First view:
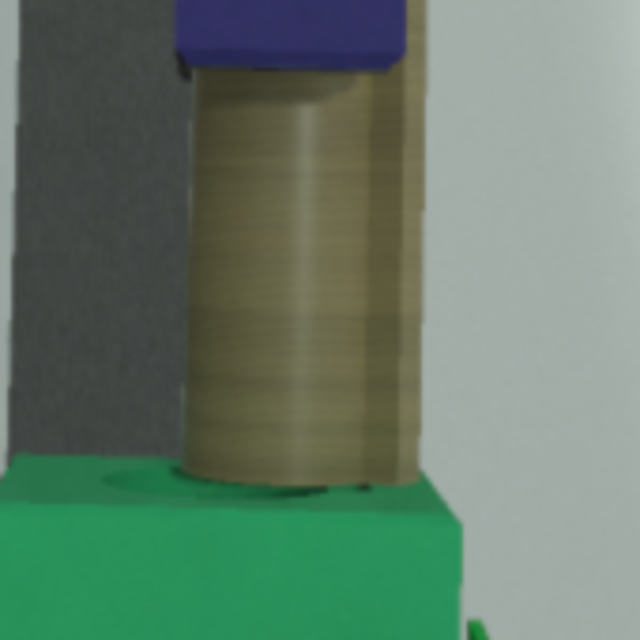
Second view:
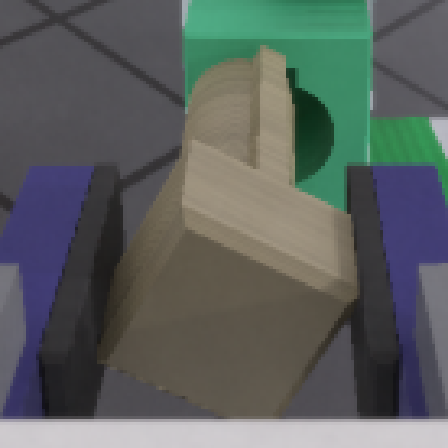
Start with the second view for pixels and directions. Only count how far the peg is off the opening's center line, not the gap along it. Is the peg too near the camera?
Yes
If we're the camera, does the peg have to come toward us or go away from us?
away from us
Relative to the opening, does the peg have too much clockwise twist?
Yes.
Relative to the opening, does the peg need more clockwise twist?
No.
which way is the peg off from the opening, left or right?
left
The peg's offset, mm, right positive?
-3.9 mm
